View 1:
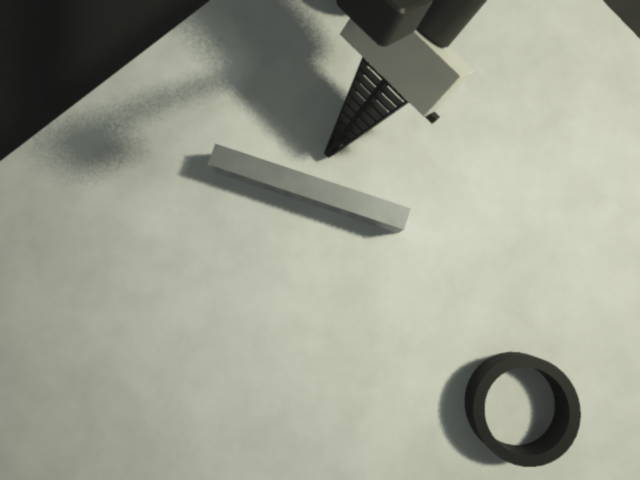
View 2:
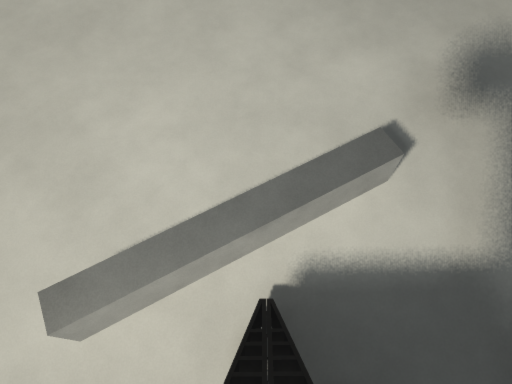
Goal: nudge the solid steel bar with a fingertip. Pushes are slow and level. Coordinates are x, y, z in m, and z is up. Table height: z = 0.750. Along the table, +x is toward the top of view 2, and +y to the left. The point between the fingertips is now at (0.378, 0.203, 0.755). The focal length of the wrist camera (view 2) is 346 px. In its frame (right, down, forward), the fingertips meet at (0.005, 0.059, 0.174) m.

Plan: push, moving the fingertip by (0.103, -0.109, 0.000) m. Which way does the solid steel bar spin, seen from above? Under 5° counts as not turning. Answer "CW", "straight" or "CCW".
straight

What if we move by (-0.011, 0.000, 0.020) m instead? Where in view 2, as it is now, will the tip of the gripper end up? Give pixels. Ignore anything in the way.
(266, 328)

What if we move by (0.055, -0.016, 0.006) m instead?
(292, 205)

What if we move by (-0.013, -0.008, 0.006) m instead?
(283, 337)
